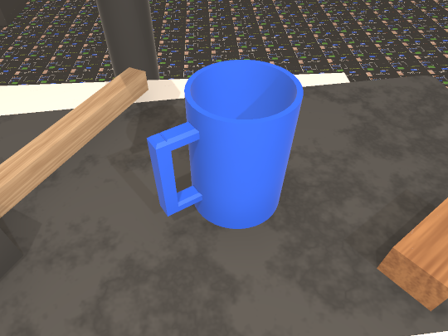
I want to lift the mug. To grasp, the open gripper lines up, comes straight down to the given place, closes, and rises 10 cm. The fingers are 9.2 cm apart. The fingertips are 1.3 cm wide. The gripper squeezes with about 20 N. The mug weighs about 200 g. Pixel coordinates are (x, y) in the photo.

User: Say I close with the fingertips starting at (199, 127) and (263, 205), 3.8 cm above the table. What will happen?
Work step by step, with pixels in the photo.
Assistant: Way in: clear.
The fingers overlap it by 5.7 cm from their tips.
Width at the pads: 6.8 cm
Once gripped, the pads press on it head-on.
Weight: about 200 g
Center of mass: (230, 158), 0.2 cm horizontally from the middle of where it's gripped
The pads can hold that.
Answer: It's held firmly, and lifts cleanly.
